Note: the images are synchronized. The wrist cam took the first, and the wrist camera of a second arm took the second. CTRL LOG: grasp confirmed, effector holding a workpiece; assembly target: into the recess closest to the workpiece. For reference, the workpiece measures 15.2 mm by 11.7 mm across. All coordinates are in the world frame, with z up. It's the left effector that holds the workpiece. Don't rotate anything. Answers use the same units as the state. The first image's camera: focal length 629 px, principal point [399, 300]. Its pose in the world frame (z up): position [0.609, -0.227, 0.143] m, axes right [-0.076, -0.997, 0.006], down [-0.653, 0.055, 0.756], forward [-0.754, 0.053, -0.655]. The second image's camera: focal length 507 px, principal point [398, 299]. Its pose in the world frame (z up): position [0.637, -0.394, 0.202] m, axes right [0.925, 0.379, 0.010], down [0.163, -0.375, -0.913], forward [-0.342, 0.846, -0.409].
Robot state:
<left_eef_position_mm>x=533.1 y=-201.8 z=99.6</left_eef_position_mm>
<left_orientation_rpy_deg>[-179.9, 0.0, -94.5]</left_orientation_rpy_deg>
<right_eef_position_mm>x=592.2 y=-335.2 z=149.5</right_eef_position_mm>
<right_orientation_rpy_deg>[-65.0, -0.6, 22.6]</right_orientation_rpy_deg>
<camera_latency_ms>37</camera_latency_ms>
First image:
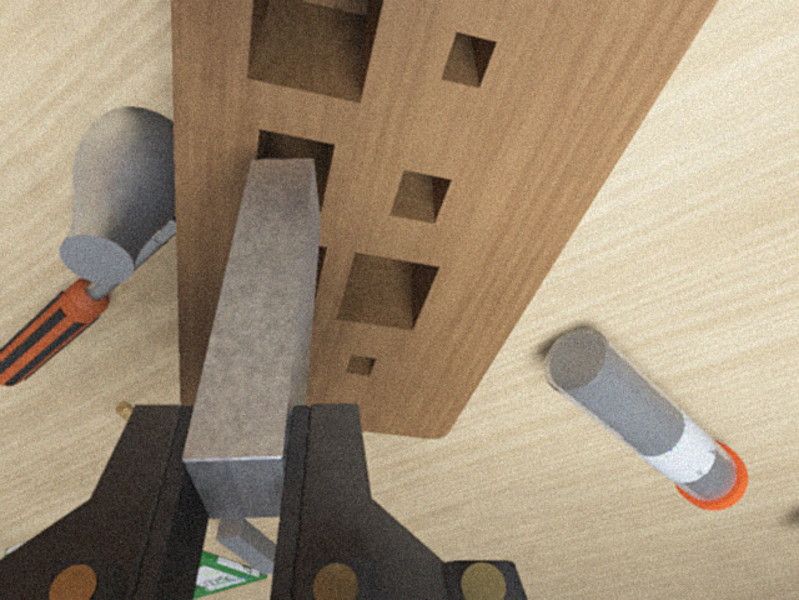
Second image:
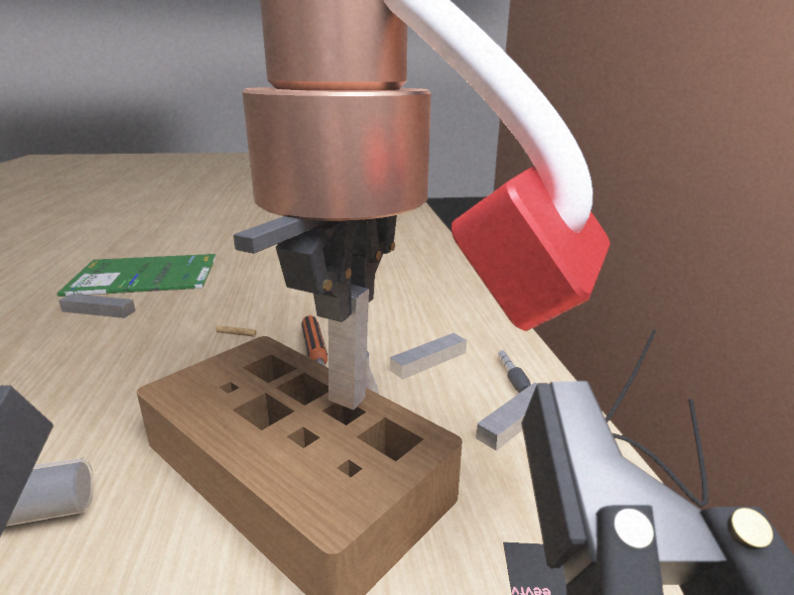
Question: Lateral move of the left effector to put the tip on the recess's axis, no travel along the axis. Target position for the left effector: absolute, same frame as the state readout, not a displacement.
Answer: x=530.8 y=-201.3 z=99.6
